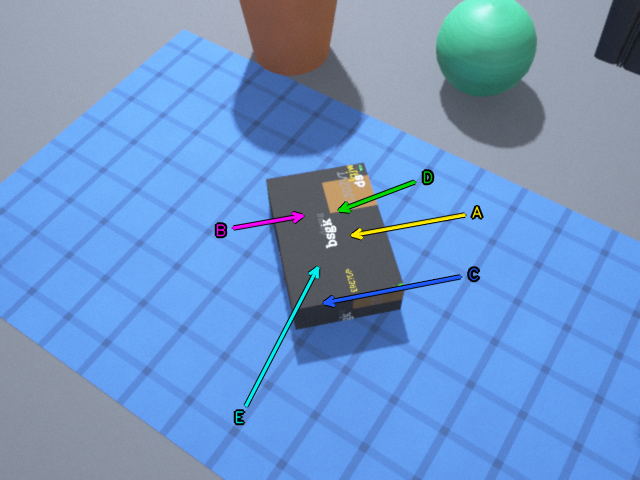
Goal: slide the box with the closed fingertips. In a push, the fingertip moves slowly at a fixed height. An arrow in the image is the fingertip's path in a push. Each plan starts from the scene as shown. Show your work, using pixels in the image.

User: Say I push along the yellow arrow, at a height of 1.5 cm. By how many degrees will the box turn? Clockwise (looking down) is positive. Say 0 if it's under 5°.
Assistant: Center of mass: [331, 242]
Path: [464, 215] to [352, 235]
Looking along the push, its line passes 0.1 cm left of the center of mass.
That leaves almost no lever to turn it.
Answer: 0

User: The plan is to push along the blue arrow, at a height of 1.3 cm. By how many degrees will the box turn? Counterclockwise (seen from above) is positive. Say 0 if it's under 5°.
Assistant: Center of mass: [331, 242]
Path: [459, 276] to [325, 302]
Looking along the push, its line passes 3.4 cm left of the center of mass.
Pushing on the left turns it clockwise.
Answer: -47

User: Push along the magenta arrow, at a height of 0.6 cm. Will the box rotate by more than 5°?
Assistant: Center of mass: [331, 242]
Path: [234, 227] to [301, 216]
Looking along the push, its line passes 2.3 cm left of the center of mass.
Pushing on the left turns it clockwise.
Answer: Yes
